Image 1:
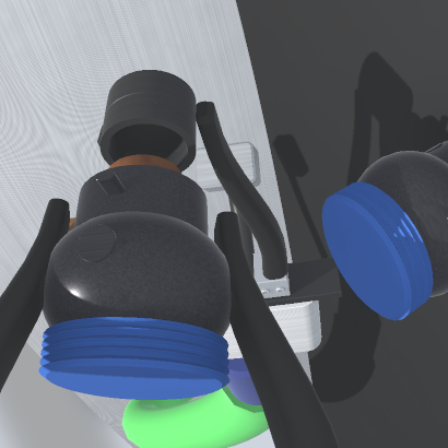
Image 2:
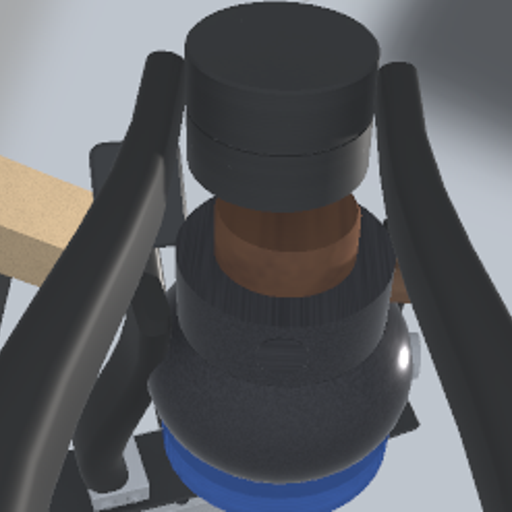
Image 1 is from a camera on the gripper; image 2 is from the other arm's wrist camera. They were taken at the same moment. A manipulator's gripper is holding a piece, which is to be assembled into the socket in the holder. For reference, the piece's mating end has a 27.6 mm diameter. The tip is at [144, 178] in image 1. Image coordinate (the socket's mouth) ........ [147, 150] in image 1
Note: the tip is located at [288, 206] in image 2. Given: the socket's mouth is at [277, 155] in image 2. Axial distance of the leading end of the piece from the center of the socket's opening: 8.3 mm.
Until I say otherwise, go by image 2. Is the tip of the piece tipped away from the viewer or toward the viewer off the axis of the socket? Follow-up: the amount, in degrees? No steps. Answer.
0 deg
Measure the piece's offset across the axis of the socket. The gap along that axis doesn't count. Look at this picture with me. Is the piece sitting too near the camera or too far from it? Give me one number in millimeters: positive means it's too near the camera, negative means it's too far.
+4.4 mm
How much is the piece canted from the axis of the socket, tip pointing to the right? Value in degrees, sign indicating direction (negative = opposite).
1
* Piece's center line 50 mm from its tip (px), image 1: [136, 317]
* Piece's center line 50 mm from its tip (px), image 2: [277, 378]
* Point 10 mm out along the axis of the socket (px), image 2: [276, 198]
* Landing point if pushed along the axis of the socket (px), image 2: [289, 170]
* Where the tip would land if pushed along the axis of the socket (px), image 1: [146, 159]
